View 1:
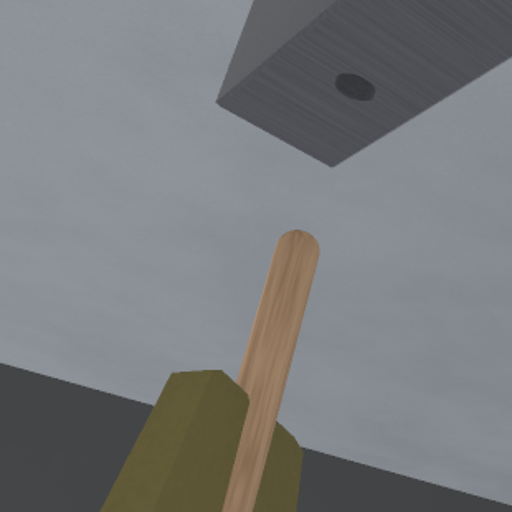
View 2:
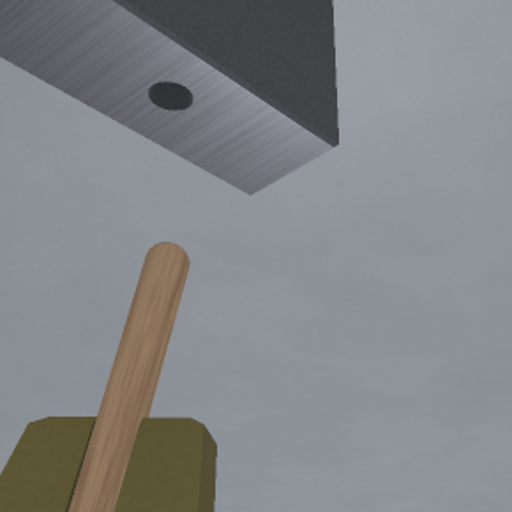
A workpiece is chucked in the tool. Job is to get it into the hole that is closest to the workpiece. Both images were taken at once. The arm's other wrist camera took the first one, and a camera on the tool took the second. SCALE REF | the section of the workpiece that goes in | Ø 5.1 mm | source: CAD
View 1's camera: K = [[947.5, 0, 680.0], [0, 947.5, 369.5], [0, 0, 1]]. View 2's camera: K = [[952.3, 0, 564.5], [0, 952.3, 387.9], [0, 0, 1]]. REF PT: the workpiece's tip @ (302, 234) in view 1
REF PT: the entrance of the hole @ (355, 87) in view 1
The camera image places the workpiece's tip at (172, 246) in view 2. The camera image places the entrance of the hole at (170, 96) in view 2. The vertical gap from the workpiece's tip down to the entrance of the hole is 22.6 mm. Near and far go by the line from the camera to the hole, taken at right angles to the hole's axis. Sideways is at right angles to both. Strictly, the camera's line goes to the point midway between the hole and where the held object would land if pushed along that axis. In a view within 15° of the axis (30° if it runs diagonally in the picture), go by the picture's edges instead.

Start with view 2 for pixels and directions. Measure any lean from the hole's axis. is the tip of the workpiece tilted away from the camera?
yes
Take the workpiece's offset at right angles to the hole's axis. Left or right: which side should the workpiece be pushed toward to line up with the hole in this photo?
left
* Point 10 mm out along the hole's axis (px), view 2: (168, 157)
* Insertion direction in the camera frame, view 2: [-0.13, -0.91, 0.40]
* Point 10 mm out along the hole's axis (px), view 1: (336, 149)
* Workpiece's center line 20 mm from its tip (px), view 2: (132, 384)
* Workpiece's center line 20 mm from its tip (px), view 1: (264, 370)
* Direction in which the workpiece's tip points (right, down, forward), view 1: [0.01, -0.85, 0.52]
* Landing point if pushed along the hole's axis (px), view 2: (177, 103)
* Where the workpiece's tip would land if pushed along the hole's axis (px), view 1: (347, 89)
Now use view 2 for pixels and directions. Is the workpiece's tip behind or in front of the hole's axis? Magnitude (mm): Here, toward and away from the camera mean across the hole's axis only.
Behind, 1.1 mm
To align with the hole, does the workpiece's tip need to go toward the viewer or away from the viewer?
Toward
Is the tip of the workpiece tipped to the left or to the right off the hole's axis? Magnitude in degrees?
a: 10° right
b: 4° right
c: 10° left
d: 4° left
a
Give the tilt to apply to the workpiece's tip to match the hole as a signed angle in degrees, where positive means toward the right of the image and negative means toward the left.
-10°
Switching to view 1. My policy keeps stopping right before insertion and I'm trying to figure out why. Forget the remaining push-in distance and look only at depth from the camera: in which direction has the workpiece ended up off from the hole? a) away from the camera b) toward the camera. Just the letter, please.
a
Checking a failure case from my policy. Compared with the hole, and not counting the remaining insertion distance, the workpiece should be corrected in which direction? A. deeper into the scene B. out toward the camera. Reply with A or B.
B
